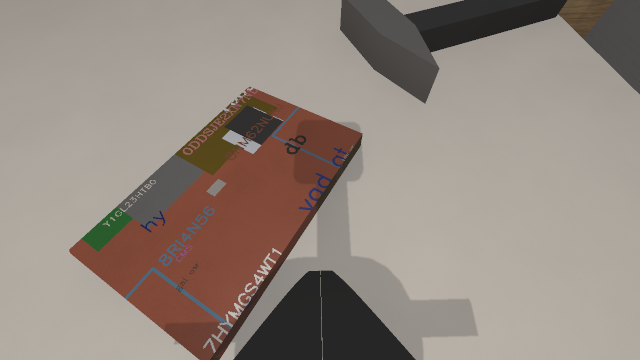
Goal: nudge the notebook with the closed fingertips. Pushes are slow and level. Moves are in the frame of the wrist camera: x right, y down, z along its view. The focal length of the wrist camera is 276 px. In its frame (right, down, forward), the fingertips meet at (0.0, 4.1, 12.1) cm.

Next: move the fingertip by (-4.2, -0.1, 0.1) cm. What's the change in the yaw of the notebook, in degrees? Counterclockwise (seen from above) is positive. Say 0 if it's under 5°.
-17
